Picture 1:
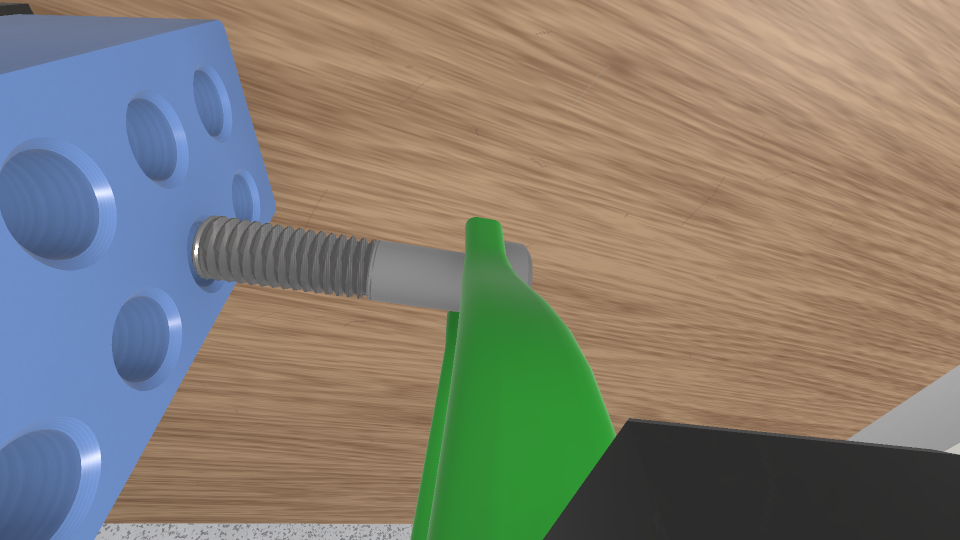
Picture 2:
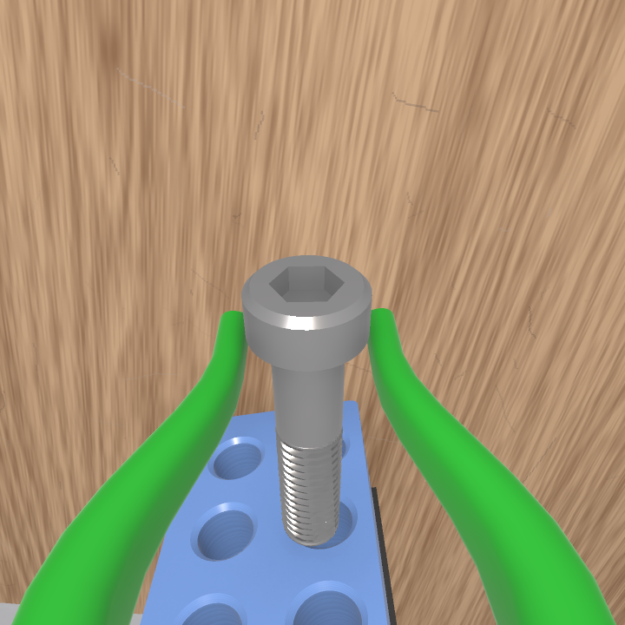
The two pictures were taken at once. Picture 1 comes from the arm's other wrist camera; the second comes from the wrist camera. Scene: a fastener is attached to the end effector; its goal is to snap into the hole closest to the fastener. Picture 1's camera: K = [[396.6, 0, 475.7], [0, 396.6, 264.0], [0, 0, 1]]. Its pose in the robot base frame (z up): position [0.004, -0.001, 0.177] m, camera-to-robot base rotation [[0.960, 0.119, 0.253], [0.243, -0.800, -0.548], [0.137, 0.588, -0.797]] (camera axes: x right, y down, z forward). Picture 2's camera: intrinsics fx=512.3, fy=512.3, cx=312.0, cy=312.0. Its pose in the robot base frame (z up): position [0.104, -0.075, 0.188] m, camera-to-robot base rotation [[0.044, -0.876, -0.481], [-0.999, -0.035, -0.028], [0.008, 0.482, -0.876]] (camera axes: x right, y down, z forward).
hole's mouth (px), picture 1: (210, 253)
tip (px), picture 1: (209, 246)
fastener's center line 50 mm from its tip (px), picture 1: (377, 270)
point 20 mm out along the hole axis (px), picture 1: (278, 250)
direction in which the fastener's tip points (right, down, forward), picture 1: [-0.98, -0.15, -0.13]
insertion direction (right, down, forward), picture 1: [-0.99, 0.05, -0.13]
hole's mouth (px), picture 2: (322, 518)
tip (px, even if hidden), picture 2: (310, 520)
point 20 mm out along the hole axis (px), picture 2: (313, 477)
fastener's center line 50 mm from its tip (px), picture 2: (309, 421)
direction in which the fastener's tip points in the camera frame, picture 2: [0.01, 0.81, 0.58]
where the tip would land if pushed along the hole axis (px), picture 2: (311, 524)
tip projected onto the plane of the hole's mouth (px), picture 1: (202, 246)
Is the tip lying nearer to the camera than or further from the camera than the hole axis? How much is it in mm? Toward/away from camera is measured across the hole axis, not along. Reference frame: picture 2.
nearer, 1.3 mm
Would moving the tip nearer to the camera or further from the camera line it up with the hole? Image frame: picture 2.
further
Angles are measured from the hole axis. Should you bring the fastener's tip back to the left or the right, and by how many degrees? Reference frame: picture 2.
The right, 8°
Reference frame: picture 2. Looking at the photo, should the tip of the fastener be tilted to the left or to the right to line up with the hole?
To the right.
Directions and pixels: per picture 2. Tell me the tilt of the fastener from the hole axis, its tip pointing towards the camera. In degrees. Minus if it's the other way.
-8
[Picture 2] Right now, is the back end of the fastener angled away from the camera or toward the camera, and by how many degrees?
Toward the camera, 8 degrees
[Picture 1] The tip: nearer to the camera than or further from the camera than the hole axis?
nearer
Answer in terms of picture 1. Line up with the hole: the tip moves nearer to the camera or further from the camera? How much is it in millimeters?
further, 3.9 mm
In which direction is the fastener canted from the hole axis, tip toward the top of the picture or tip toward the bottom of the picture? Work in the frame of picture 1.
up
